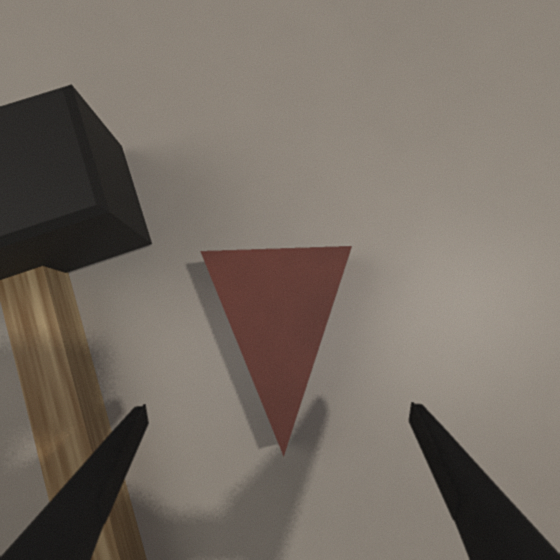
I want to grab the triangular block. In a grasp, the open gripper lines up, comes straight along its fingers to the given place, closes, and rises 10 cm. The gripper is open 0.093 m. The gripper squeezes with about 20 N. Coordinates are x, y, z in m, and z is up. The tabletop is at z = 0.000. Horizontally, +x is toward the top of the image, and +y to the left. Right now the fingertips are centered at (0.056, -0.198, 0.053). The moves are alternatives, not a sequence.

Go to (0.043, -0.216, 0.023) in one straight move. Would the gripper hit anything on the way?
No.

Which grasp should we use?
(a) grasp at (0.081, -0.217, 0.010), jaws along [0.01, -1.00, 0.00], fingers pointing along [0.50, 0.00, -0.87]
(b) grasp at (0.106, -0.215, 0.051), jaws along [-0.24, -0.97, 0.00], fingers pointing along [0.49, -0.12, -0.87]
(a)
